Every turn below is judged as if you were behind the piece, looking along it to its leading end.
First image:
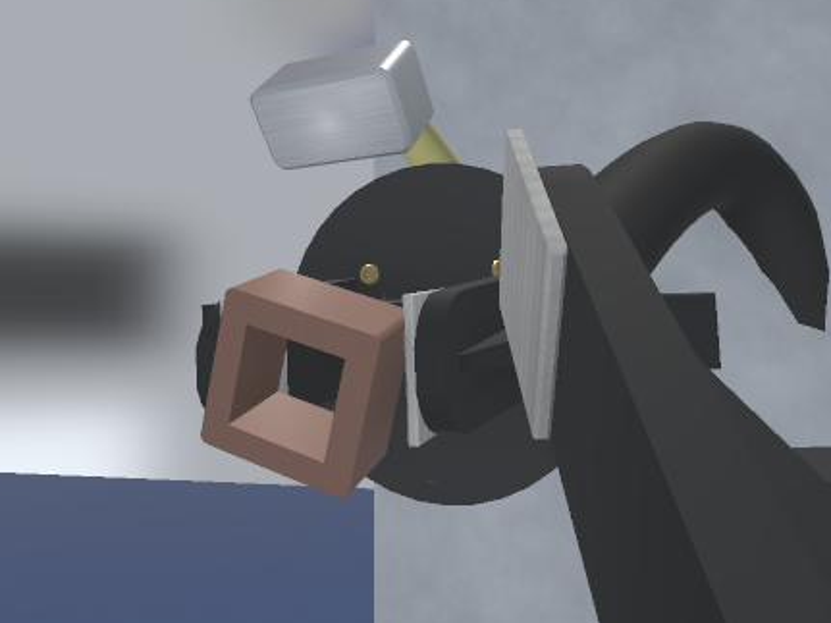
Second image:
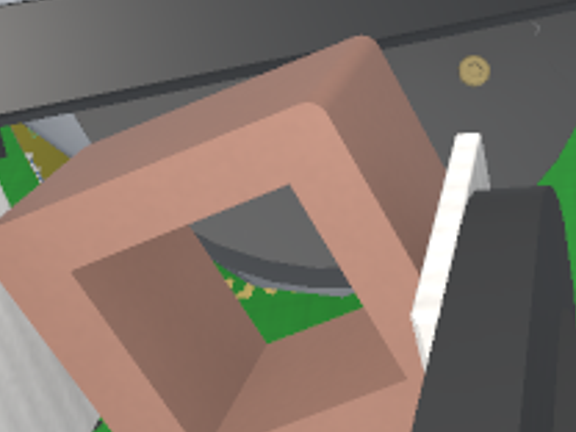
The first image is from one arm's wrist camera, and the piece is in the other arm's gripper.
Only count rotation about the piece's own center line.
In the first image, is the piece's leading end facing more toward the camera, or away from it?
Toward
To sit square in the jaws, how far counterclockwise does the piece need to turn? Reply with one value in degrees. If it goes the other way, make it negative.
-19
